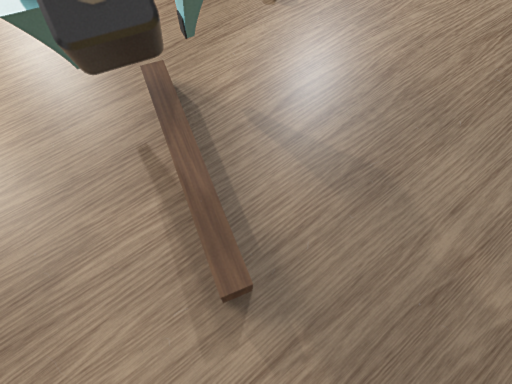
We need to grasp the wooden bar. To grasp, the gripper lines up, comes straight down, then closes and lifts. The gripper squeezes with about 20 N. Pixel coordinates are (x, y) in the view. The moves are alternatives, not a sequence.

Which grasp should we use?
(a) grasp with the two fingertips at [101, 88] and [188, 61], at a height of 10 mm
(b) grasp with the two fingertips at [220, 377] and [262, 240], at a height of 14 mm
(a)

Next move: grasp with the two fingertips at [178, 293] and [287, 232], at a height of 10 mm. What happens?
It's held firmly, and lifts cleanly.

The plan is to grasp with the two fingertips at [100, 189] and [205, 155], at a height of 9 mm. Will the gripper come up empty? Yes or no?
No

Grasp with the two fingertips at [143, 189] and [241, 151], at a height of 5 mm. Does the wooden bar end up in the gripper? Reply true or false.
true

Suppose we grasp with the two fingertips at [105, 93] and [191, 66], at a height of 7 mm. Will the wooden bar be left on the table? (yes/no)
no

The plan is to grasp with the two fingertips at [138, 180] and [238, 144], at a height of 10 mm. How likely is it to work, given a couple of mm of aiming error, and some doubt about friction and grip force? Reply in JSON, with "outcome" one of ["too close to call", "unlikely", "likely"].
{"outcome": "likely"}
